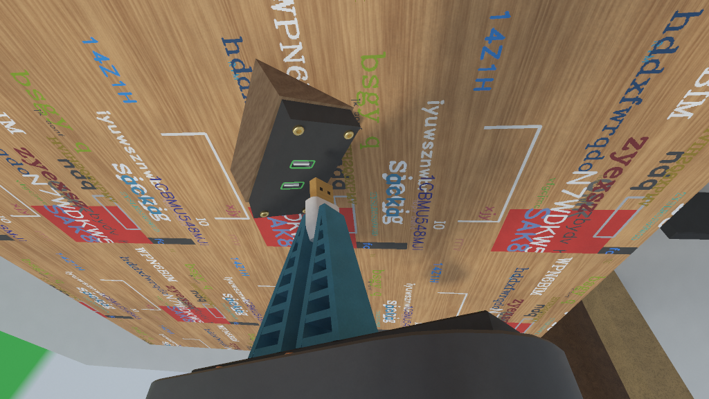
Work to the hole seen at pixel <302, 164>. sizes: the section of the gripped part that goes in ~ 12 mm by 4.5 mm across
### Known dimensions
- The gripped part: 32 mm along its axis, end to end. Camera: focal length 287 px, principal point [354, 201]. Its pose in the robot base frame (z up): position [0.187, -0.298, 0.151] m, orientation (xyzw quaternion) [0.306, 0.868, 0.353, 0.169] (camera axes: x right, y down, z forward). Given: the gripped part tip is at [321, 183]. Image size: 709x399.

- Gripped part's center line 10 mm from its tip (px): [322, 200]
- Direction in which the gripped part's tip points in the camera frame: [-0.11, -0.86, 0.50]
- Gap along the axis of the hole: 23.3 mm
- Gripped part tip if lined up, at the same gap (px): [316, 196]
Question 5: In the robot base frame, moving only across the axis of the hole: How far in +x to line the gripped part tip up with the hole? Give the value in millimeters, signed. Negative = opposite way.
9.7
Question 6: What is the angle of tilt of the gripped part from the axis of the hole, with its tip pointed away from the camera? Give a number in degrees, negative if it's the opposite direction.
3
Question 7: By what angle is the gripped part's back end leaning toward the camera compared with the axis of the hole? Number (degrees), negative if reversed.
3
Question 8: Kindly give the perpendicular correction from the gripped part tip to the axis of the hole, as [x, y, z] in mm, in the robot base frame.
[9.7, 5.8, -0.9]
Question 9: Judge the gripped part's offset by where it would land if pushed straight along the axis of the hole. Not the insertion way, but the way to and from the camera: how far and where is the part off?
10.2 mm too close to the camera
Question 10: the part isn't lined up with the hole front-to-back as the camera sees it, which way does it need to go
back, away from the camera
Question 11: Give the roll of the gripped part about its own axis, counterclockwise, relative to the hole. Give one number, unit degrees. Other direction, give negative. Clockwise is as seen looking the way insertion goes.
-22
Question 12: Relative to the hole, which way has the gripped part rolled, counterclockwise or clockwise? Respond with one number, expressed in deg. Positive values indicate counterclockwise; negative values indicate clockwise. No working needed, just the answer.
-22
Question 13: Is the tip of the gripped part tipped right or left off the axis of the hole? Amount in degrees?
17 deg right
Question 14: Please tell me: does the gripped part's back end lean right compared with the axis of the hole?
No
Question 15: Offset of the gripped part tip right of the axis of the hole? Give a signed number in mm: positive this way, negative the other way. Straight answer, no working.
5.0
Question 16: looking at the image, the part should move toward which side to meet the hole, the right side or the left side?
the left side
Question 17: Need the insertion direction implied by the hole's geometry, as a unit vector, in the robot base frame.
[0.20, -0.48, -0.85]
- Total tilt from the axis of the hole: 17 deg
